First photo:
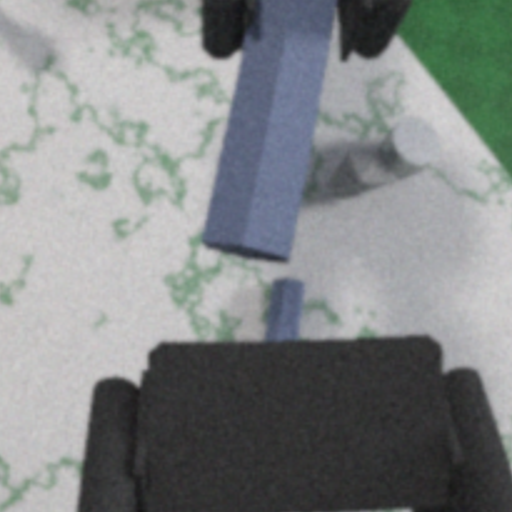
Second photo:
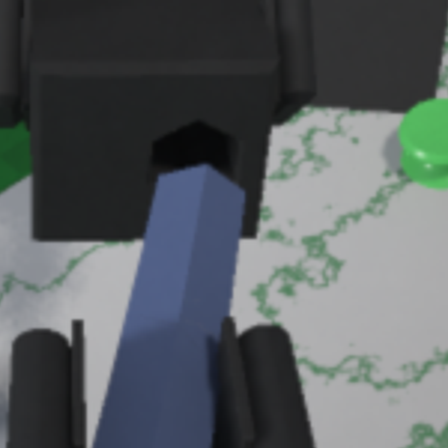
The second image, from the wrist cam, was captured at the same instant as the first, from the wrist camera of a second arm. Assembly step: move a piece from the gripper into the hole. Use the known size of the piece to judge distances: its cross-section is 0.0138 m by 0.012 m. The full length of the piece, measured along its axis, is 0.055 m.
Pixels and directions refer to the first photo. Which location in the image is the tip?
x=245, y=252
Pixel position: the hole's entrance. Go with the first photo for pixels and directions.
x=237, y=342
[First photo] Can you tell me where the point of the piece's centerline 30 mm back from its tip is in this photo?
x=286, y=52
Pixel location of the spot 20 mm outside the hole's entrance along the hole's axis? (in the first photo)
x=236, y=201
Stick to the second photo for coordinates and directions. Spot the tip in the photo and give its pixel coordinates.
x=197, y=203
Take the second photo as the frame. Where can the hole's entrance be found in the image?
x=194, y=163
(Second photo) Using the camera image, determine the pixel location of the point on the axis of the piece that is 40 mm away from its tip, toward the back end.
x=155, y=424
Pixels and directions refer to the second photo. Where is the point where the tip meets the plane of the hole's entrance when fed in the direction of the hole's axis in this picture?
x=188, y=151
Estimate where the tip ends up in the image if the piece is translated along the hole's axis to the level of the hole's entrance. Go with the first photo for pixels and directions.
x=246, y=341
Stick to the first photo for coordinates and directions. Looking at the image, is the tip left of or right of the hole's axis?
Right
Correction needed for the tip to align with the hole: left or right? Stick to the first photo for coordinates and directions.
Left
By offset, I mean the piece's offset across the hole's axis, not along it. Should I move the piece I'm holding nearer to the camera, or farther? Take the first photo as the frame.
I should move it farther.
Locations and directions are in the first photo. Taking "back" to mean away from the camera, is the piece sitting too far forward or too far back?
too far forward
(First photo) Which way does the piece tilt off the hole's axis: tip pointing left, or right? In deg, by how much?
Left, 12 degrees
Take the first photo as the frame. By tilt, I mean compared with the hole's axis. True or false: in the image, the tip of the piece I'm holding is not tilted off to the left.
False
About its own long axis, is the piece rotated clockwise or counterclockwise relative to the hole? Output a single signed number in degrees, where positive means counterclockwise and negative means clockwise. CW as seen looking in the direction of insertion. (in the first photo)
-6
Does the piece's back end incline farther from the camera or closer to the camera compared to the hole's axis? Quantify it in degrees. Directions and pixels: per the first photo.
Farther, 1 degree
